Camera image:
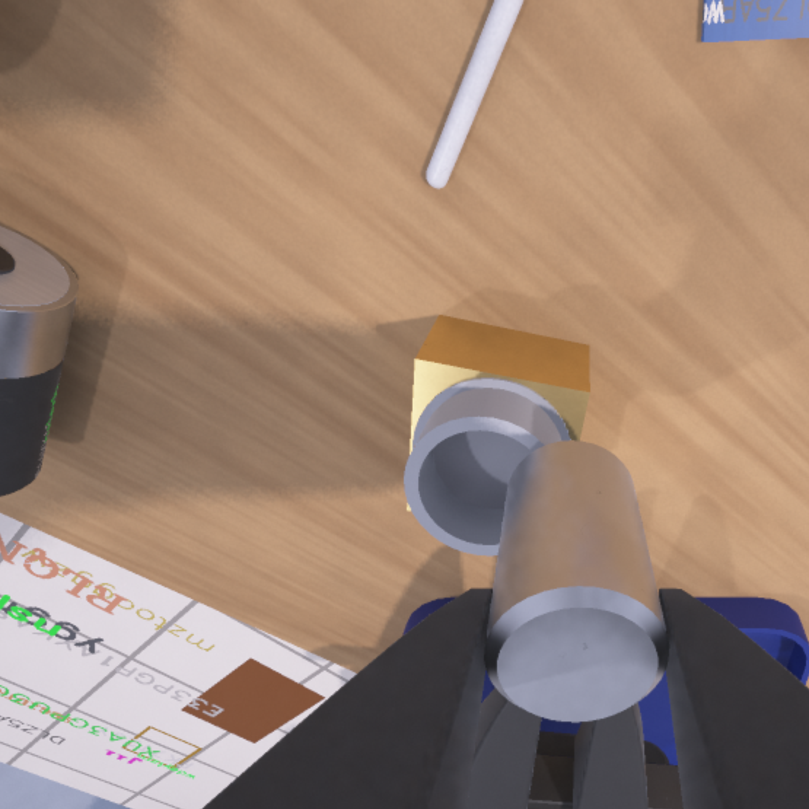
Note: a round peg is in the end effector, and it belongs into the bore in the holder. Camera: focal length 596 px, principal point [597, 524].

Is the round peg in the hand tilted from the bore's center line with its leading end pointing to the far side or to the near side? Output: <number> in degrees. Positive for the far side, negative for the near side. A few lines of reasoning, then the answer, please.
If it were straight, the round peg would be seen about 29° from end-on
It's seen about 30° from end-on
Its tail end leans 30 - 29 = 1° to the far side, so its leading end points to the near side
So: -1
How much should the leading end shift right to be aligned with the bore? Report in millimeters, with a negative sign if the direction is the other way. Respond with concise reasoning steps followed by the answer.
Leading end at [571, 494], bore at [484, 491]
Gap along the axis ≈ 1.4 mm
Pushed straight in, it lands at [571, 491]
Its miss has a component of 86.0 px right
Scale that way ≈ 4.69 px/mm
Offset = 86.0 / 4.69 = 18.3 mm
So: -18.3
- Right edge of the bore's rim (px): [549, 499]
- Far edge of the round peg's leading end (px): [563, 538]
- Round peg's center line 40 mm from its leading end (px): [576, 621]
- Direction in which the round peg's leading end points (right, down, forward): [-0.06, -0.54, 0.84]
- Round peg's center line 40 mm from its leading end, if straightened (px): [571, 618]
